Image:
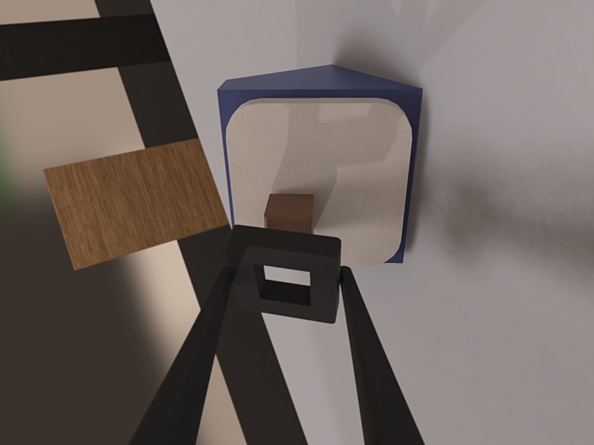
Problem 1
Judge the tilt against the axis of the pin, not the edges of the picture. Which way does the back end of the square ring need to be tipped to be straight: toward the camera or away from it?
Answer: The back end needs to be tipped toward the camera.
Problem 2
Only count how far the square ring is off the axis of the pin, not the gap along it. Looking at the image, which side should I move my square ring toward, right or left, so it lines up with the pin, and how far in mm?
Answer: Left, 1.8 mm
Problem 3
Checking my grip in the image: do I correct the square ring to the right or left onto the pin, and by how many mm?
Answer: Left, 1.8 mm
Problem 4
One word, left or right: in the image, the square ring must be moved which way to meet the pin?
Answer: left
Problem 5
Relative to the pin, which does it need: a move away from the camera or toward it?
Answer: toward
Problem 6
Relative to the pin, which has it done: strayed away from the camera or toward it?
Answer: away
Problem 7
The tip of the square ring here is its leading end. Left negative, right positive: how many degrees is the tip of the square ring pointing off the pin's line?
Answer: 6°
